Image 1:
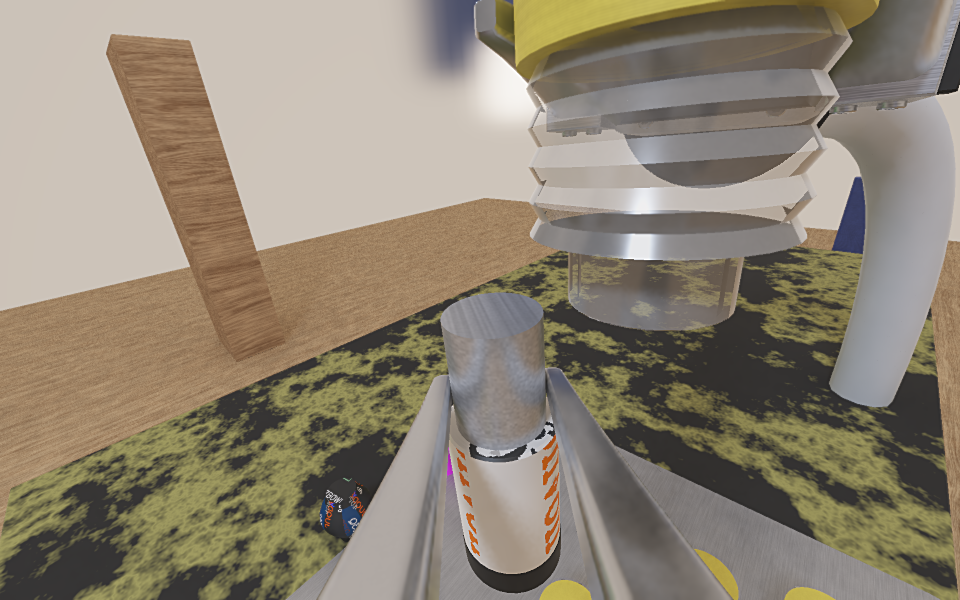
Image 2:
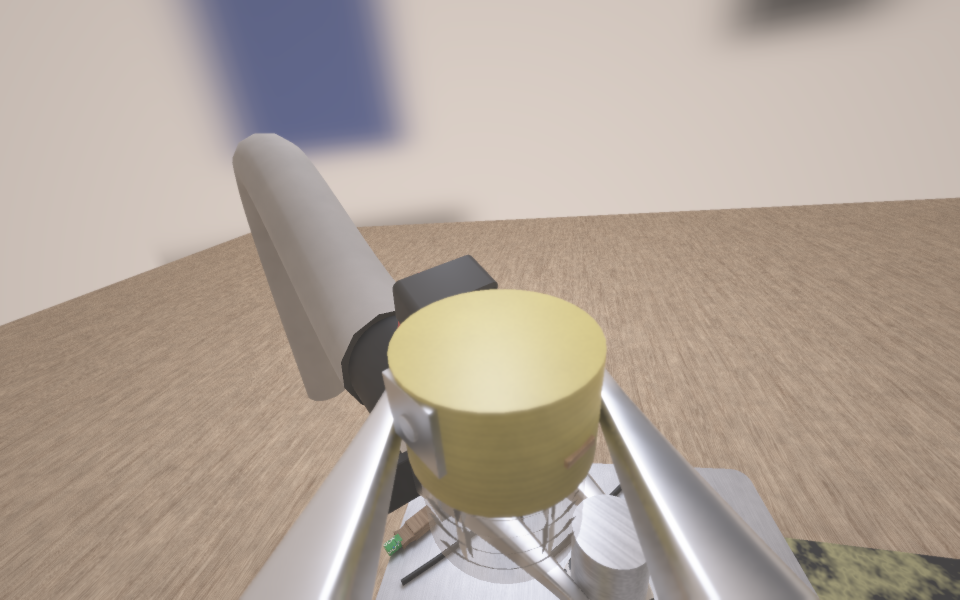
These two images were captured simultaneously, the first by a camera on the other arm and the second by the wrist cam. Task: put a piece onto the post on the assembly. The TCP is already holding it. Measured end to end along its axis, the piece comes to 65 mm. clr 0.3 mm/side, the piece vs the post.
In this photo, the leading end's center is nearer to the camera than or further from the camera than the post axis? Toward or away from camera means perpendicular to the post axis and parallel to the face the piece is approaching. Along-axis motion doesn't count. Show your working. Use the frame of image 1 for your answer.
Image 1: leading end at [645, 299], post at [491, 313]
Image 2: leading end at [505, 528], post at [612, 528]
Let g be the gap along the axis, d the offset away from image 1's camera, and s the offset to the right in image 1
s ≈ 30.5 mm
In image 1 it looks 0.0 mm out along the axis: 0.9 g + 0.43 d - 0.09 s = 0.0
In image 2 it looks -7.5 mm out along the axis: 0.6 g - 0.57 d - 0.56 s = -7.5
Solving: g = 7.4 mm, d = -9.0 mm
Answer: nearer

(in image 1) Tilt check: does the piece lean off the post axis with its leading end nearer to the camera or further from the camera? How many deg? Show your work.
If it were straight, the piece would be seen about 66° from end-on
It's seen about 69° from end-on
Its rear end leans 69 - 66 = 3° further from the camera, so its leading end points nearer to the camera
Answer: nearer, 3°
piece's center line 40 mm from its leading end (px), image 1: [667, 42]
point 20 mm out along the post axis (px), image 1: [483, 226]
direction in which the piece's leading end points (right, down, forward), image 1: [0.07, 0.93, 0.35]
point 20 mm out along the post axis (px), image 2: [616, 480]
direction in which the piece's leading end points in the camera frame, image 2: [0.06, 0.89, 0.46]
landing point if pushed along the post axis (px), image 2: [506, 544]
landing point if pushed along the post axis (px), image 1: [642, 334]

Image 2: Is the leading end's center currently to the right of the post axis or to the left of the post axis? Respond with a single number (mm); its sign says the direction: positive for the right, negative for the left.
-30.4

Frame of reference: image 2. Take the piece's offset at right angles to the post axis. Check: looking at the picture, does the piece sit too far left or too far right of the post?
Too far left
